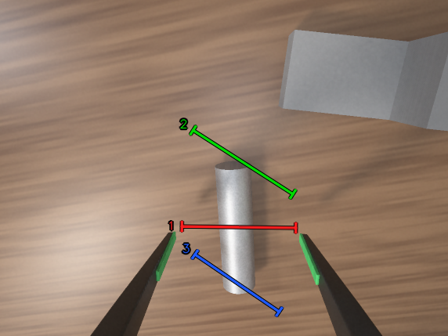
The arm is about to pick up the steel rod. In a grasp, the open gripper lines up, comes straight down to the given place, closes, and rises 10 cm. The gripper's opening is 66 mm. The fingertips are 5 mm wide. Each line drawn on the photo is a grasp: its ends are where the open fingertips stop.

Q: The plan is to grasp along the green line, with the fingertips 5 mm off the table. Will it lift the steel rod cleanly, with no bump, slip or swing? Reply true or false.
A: false
